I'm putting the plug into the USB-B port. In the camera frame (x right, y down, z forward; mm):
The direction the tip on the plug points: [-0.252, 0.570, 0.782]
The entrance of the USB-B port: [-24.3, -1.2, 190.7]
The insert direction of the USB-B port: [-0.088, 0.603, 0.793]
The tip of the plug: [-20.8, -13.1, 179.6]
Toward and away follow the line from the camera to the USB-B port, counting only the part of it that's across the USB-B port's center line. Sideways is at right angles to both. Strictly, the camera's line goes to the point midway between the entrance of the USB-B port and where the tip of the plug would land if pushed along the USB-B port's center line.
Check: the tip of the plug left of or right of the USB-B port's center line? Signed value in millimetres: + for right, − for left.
+2.3

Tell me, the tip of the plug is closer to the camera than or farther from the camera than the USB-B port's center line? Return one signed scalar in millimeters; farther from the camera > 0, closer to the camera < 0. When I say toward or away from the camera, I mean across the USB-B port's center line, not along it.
+2.5

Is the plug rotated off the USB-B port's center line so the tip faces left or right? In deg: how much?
9 deg left

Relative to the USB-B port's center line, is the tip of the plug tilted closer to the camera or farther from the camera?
farther
